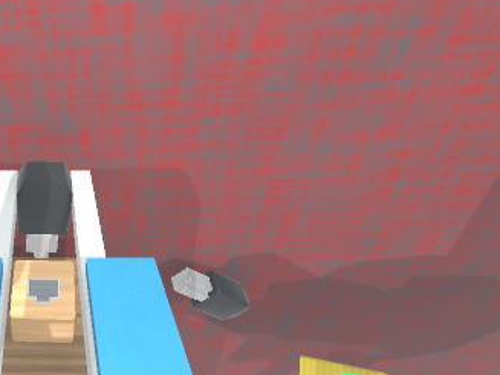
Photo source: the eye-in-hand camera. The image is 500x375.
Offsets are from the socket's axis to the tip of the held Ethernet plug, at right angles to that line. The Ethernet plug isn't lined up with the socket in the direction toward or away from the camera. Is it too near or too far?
Too far
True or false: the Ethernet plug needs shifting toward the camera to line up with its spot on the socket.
True
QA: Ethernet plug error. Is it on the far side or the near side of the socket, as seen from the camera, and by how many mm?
Far side, 1.3 mm
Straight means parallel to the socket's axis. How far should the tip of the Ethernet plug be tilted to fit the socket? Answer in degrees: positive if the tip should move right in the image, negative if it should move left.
+2°
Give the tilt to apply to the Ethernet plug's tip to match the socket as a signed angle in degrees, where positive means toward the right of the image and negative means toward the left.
+2°
